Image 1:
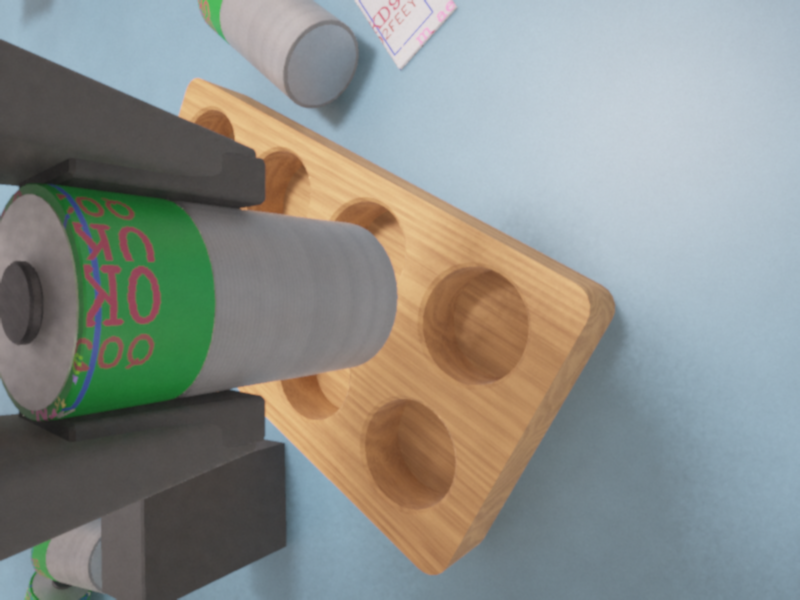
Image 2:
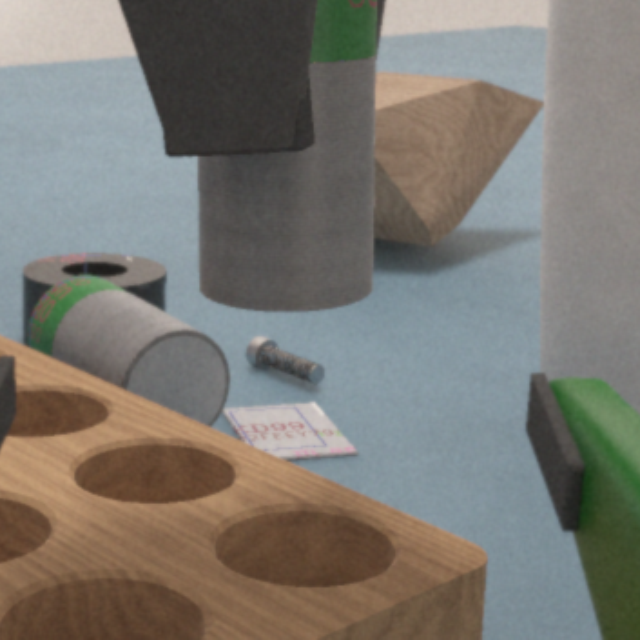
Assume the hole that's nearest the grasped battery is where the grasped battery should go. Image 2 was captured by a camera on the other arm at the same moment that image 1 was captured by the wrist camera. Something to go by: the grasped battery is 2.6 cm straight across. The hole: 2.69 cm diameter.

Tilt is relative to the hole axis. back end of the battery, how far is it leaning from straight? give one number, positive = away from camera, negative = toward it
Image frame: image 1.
+2°
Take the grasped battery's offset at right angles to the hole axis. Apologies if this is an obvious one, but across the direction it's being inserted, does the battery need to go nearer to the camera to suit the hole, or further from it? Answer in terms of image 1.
nearer
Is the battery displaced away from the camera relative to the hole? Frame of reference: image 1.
Yes
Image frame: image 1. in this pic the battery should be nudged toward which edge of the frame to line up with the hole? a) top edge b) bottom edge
b
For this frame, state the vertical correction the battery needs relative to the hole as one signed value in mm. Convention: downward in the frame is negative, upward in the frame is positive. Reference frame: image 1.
-7.1 mm
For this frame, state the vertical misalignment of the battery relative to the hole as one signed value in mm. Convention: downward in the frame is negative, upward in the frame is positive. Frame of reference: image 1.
+7.1 mm
